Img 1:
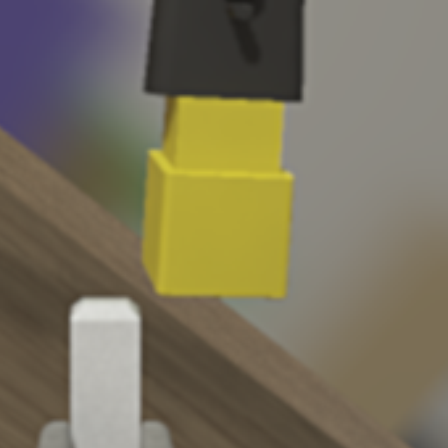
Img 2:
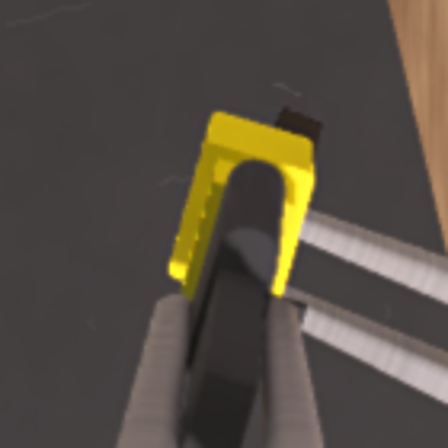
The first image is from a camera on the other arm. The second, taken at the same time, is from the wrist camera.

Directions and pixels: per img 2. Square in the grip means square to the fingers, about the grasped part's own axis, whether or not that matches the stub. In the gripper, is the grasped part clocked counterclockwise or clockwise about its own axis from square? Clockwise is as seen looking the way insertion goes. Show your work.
Across its leading end, its midline runs from (196, 170) to (296, 200)
Square in the fingers, that would run from (194, 182) to (298, 187)
So it's rolled about 14° clockwise
So: clockwise
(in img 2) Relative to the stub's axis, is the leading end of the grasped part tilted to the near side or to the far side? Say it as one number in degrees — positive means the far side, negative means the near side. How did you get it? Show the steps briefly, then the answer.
If it were straight, the grasped part would be seen about 21° from end-on
It's seen about 17° from end-on
Its tail end leans 21 - 17 = 4° to the near side, so its leading end points to the far side
So: 4
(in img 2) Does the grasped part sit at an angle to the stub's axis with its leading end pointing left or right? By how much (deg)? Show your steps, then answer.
Leading end at (246, 185)
50 mm back along its center line: (226, 343)
If it were straight, that would be at (179, 358)
The difference has a component of 40.2 px right
At about 10.09 px/mm, that's 40.2 / 10.09 = 4.0 mm
Its tail end leans asin(4.0 / 50) = 5° that way, so its leading end points left
So: left, 5°
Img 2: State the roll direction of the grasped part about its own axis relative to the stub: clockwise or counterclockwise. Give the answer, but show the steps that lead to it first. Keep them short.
Across its leading end, its midline runs from (196, 170) to (296, 200)
Matched to the stub, that would run from (198, 164) to (294, 206)
So it's rolled about 7° counterclockwise
So: counterclockwise
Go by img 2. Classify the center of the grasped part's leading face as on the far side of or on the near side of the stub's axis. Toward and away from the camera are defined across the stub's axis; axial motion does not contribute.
near side
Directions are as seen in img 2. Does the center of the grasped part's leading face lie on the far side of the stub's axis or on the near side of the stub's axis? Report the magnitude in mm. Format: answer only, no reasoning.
near side, 15.0 mm
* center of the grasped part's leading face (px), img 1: (211, 278)
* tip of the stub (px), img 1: (105, 301)
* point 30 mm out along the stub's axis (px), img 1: (105, 72)
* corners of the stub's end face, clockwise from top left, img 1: (83, 298), (127, 298), (127, 304), (82, 304)
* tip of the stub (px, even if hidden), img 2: (245, 292)
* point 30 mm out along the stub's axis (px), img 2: (210, 403)
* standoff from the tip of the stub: 1.5 mm
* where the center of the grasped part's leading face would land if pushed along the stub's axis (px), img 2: (247, 181)
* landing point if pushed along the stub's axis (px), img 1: (211, 289)
